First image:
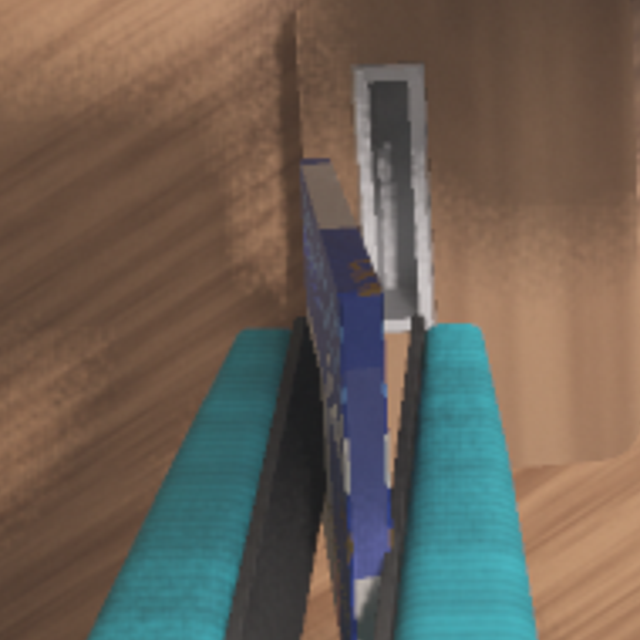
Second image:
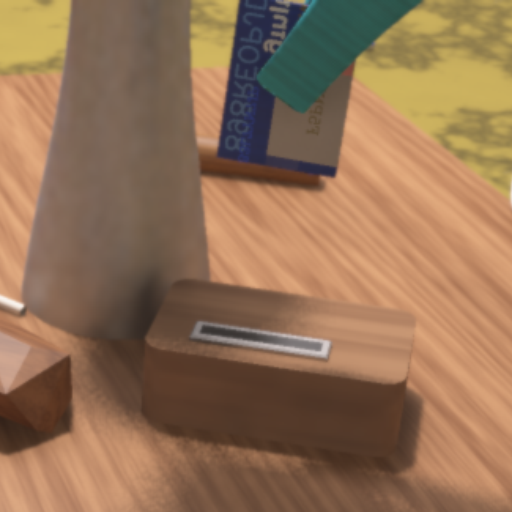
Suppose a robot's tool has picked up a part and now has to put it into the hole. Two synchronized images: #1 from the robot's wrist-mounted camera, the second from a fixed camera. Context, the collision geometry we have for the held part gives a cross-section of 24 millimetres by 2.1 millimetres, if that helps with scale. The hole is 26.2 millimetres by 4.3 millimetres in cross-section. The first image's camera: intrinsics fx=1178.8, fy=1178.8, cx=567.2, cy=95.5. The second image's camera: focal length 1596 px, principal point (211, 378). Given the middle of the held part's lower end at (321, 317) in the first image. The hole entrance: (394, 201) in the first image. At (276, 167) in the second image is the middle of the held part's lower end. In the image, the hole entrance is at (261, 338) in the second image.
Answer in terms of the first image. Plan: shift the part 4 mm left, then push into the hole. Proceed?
Not yet. That move goes the wrong way. Tilt the part's rear end 10° left, pivoting on its leading end. Move the part 4 mm right. Then slide it straight in.
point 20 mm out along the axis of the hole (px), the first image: (385, 247)
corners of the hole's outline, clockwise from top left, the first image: (367, 81), (408, 80), (419, 318), (380, 320)
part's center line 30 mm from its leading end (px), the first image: (365, 513)
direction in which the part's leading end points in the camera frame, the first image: [-0.27, -0.15, 0.95]
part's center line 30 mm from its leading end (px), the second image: (300, 14)
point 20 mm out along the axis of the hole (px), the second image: (269, 252)
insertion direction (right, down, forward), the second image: [-0.07, 0.87, 0.48]
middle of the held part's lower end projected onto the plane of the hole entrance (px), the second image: (258, 346)
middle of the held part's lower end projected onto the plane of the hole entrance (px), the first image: (358, 204)
